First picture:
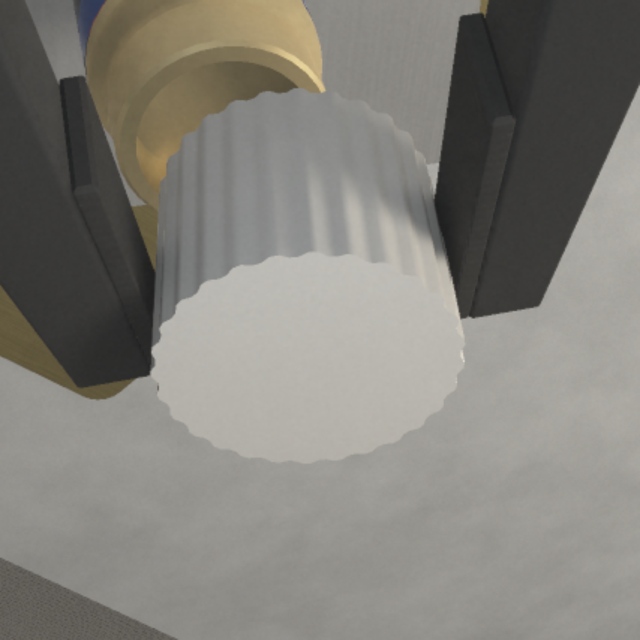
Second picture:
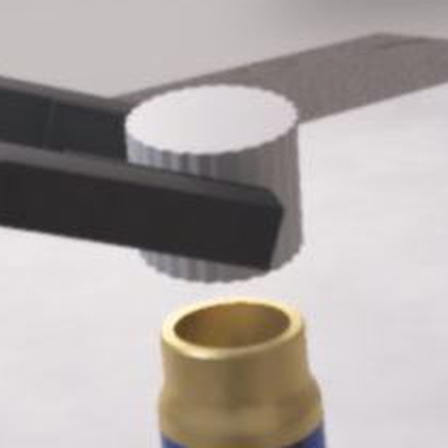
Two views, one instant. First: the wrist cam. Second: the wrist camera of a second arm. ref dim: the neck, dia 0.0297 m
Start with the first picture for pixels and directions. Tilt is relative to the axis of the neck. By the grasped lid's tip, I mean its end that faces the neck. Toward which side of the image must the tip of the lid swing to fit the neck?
Left
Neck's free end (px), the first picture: (227, 142)
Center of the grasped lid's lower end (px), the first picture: (296, 206)
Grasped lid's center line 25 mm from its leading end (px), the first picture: (308, 351)
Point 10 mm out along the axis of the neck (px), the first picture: (241, 188)
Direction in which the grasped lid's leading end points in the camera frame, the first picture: [-0.08, -0.77, 0.64]
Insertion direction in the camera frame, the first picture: [-0.25, -0.74, 0.63]
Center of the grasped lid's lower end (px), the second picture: (220, 241)
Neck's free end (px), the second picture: (231, 324)
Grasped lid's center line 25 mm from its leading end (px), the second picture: (212, 129)
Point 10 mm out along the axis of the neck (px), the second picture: (227, 277)
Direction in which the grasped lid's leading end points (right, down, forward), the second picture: [0.09, 0.95, 0.30]
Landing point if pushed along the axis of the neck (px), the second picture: (227, 312)
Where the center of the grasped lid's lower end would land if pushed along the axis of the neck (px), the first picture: (271, 135)
